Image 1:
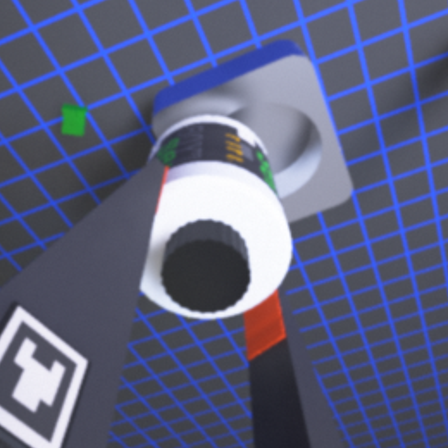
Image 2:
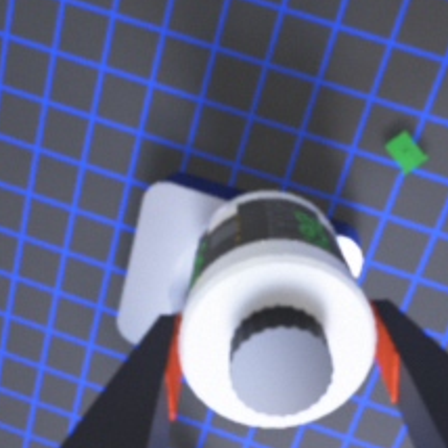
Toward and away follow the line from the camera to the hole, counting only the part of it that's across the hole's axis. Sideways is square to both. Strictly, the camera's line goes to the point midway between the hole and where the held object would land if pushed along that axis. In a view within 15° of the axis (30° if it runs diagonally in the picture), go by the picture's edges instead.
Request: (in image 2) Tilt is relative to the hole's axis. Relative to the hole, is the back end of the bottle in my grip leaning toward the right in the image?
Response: Yes
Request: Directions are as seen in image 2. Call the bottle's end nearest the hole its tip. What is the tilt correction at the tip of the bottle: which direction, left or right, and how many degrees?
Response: Right, 12°
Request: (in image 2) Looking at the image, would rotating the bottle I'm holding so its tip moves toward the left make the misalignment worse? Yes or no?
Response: Yes
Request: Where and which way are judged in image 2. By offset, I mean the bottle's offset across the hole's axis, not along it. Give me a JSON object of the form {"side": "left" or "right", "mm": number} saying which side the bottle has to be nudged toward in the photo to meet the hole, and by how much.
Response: {"side": "left", "mm": 6}
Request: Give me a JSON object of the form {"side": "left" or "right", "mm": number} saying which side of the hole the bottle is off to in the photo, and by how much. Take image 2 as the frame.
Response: {"side": "right", "mm": 6}
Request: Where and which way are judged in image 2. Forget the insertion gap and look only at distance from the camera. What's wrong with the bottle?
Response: Too close to the camera.
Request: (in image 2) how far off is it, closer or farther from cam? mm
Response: closer, 28 mm
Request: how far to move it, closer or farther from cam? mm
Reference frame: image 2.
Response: farther, 28 mm
